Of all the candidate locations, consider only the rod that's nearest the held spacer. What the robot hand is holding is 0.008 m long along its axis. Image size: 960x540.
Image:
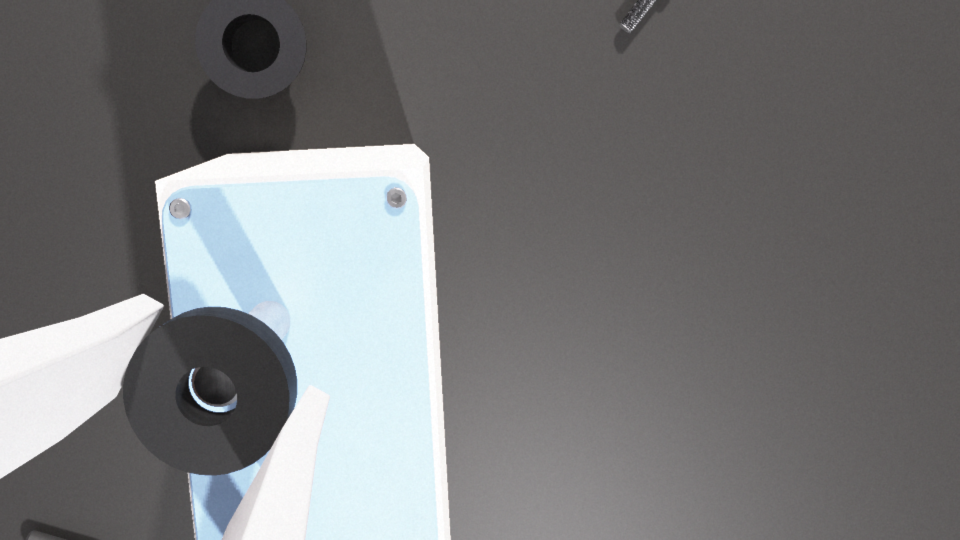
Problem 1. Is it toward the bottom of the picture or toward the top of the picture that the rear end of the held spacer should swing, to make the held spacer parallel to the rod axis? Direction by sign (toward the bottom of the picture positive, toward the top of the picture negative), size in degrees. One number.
1

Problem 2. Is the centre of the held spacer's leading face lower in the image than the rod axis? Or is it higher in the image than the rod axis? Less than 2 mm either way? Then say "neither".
neither

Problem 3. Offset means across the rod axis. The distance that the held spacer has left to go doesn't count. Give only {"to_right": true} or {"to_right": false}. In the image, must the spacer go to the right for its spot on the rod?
{"to_right": false}

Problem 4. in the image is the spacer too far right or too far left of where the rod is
too far right
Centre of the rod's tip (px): (216, 383)
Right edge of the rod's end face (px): (238, 383)
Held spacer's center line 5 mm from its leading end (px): (211, 391)
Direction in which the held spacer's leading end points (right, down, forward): [0.00, -0.17, 0.99]
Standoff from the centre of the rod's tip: 5 mm
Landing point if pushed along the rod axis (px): (224, 376)
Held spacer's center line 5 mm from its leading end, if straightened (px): (211, 391)
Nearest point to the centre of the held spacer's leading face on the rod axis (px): (210, 390)
